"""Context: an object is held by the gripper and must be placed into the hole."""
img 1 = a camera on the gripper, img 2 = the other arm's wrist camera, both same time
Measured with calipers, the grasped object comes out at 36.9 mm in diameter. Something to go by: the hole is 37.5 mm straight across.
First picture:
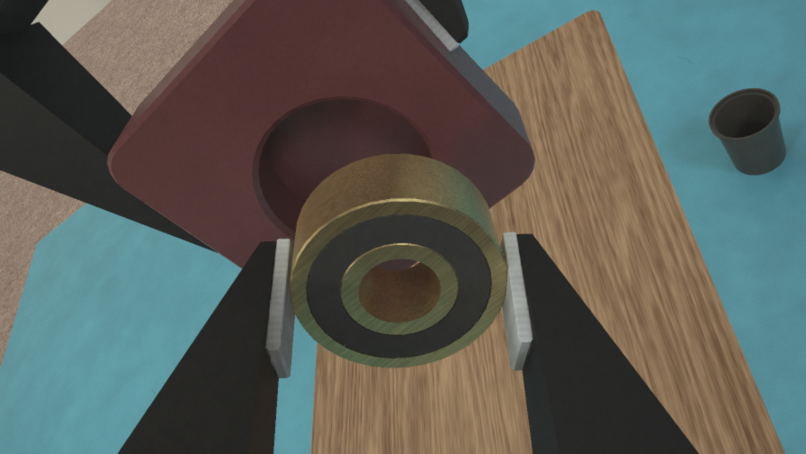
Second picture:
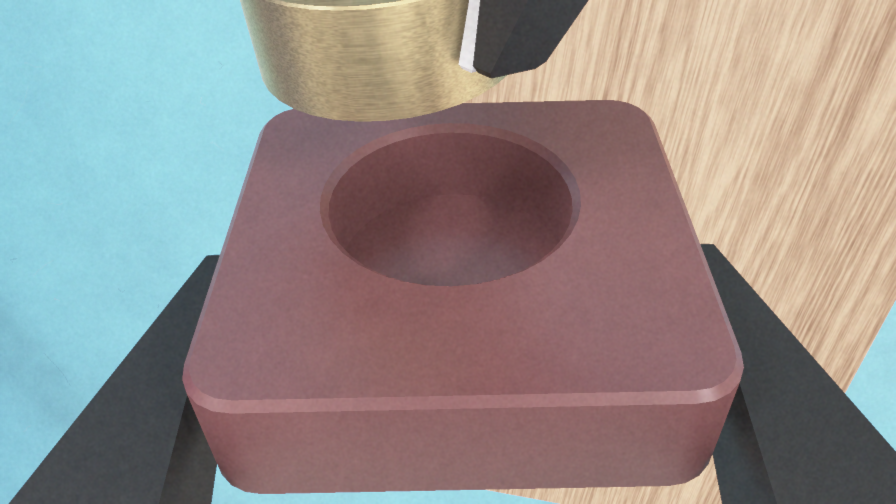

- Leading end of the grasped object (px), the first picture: (395,241)
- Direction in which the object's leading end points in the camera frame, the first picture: [-0.07, -0.56, 0.82]
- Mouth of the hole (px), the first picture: (347,182)
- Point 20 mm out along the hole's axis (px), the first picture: (342,240)
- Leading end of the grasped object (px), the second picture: (391,48)
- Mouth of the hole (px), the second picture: (450,194)

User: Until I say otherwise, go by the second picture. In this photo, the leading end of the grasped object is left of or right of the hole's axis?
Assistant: Left
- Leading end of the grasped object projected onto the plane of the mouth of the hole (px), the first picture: (393,178)

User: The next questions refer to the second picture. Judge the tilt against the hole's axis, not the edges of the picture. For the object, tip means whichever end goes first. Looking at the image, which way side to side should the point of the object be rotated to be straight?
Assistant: Left

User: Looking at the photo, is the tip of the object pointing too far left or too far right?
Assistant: It's pointing too far right.
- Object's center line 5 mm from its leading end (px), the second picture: (387,15)
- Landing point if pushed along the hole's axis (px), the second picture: (402,171)
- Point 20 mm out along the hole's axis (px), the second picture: (446,77)

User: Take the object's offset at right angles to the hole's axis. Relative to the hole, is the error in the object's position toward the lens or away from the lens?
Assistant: Away from the lens

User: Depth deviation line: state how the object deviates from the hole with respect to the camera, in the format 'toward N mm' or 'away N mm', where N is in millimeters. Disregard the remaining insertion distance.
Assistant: away 6.7 mm
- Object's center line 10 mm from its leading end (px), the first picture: (398,274)
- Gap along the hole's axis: 21.2 mm

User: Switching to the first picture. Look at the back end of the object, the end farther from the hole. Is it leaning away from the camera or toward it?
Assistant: Toward it

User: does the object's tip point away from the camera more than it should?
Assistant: yes
